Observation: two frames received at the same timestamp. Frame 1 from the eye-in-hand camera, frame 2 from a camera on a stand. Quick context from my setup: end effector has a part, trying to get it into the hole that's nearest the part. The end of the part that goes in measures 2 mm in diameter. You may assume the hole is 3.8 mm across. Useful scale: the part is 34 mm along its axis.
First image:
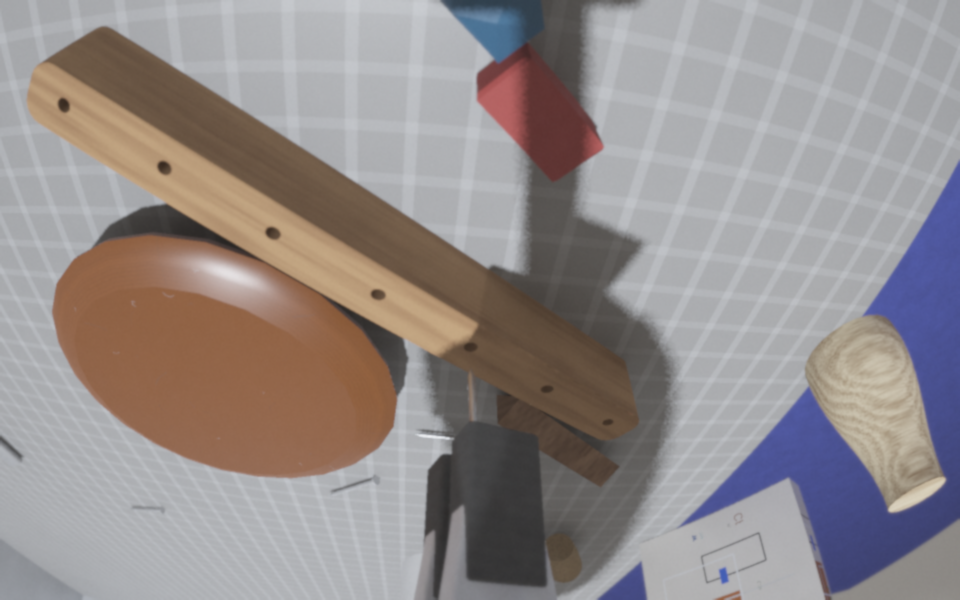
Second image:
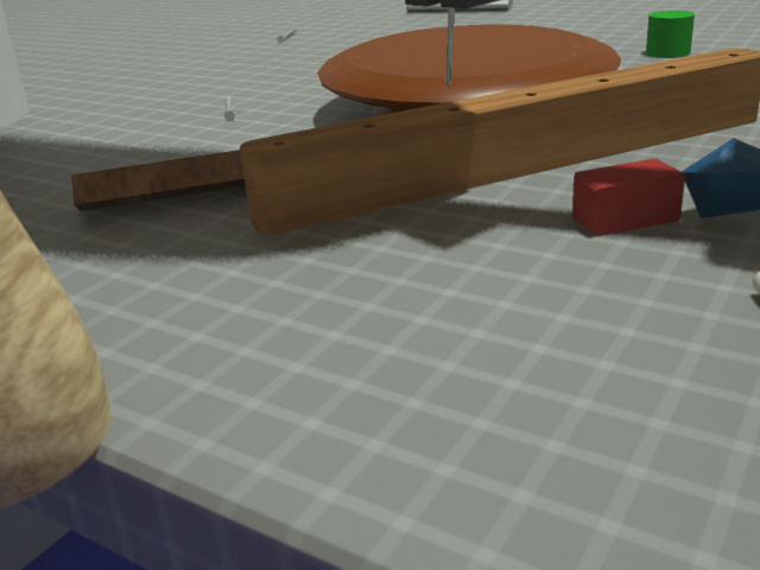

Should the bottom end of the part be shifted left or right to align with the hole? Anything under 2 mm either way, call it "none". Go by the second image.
none
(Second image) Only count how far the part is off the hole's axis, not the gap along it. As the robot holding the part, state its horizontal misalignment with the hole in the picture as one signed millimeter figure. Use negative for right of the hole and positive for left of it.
+1 mm
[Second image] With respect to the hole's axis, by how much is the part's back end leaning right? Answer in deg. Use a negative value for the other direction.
4
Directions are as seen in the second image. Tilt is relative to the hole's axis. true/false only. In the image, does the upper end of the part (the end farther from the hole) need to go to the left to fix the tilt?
true
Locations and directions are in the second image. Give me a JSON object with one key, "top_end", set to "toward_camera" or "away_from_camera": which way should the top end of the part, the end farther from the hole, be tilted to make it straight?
{"top_end": "away_from_camera"}
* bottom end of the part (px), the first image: (470, 368)
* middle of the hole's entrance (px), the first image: (470, 347)
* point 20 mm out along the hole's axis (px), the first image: (470, 410)
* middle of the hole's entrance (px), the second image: (453, 109)
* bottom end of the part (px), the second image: (448, 90)
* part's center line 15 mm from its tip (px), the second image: (450, 41)
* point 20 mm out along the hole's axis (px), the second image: (451, 44)
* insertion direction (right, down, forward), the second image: [0.07, 0.88, 0.46]
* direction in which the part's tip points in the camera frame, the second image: [0.01, 0.85, 0.53]
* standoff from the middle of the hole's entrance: 6 mm
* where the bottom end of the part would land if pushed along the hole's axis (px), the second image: (449, 109)
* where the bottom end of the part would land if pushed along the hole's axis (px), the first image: (470, 350)
